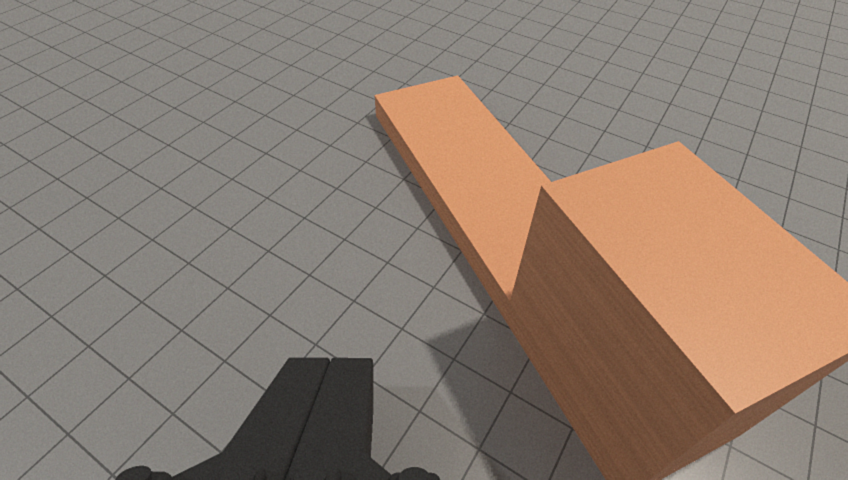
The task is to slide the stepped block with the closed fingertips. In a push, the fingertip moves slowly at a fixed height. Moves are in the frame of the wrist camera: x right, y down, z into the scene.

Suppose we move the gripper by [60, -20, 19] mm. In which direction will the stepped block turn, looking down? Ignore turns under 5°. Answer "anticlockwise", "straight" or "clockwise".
straight

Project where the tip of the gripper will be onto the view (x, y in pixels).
[560, 291]

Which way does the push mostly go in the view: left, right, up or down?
right

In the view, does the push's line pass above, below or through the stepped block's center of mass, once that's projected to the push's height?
Through it

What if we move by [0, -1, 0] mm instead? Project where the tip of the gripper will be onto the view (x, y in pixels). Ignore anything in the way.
[333, 379]
